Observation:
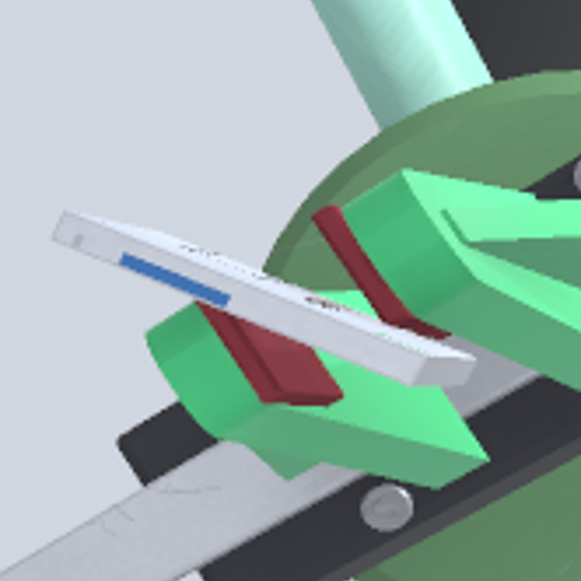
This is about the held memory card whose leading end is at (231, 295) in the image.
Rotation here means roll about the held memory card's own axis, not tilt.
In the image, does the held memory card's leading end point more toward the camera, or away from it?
toward

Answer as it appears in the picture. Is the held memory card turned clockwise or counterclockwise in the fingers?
counterclockwise
